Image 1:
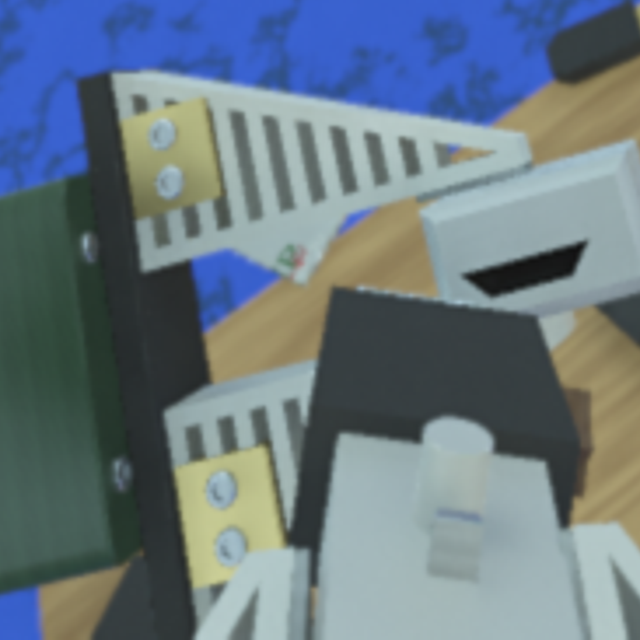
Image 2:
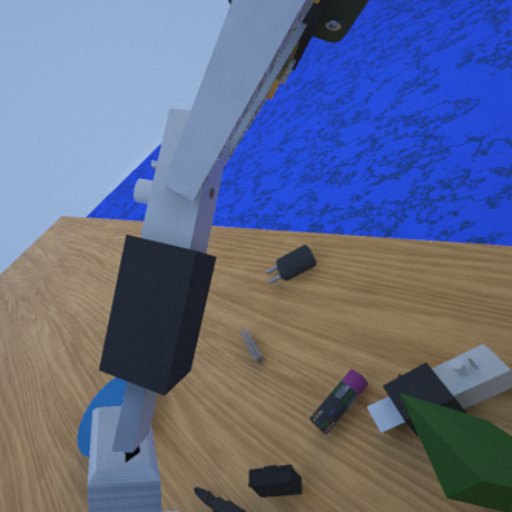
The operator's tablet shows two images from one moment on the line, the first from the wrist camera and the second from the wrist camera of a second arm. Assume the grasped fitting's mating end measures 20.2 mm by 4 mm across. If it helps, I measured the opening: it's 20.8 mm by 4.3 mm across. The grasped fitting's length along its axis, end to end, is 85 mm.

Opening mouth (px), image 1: (528, 272)
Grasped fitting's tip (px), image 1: (421, 310)
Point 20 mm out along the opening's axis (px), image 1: (510, 294)
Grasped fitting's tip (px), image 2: (133, 440)
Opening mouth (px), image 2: (131, 437)
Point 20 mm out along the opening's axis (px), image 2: (128, 369)
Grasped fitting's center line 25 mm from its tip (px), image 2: (155, 340)
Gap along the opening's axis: 9.0 mm
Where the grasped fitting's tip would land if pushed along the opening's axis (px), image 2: (135, 475)
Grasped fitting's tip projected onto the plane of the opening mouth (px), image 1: (433, 299)
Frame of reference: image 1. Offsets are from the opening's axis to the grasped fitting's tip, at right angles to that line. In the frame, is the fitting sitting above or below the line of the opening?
Below
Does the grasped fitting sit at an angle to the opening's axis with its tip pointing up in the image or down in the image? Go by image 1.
Up
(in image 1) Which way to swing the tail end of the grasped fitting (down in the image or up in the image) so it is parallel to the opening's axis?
Up
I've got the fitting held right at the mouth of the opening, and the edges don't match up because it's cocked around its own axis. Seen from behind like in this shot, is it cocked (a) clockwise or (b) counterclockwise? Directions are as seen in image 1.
a
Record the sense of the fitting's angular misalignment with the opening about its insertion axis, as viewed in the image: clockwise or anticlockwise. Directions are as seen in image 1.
clockwise
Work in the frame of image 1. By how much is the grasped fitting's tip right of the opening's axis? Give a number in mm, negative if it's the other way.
-14.5
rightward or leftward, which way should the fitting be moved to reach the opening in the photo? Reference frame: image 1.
rightward
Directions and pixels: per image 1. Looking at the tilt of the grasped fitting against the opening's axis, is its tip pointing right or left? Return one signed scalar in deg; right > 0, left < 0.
-12
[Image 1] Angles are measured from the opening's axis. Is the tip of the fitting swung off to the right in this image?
No.
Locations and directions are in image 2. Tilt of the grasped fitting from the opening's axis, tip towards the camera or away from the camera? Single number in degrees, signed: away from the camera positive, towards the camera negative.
-9
